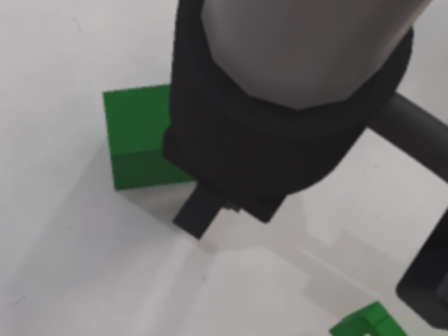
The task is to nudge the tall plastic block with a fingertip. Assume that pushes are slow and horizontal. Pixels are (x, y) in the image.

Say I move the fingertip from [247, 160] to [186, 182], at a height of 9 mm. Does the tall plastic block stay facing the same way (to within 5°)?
No
